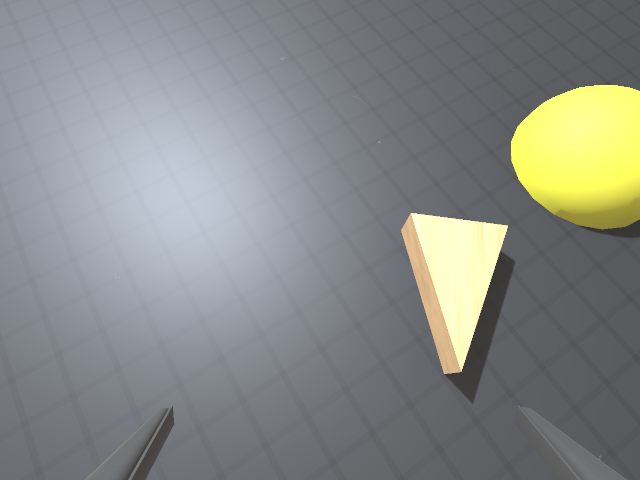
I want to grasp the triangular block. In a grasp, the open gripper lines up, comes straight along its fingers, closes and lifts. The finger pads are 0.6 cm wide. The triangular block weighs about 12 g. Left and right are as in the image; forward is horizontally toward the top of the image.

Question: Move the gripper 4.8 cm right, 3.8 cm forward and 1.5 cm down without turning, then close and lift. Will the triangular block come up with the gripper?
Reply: No.

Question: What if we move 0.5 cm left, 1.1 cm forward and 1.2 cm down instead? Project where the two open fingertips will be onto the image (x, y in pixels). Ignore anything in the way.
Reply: (177, 373) and (475, 373)

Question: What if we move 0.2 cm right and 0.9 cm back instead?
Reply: (175, 453) and (529, 452)

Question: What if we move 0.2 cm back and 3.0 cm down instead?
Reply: (202, 416) and (473, 415)

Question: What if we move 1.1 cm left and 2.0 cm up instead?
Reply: (89, 420) and (512, 419)

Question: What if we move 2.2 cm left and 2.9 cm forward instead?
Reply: (114, 309) and (425, 310)
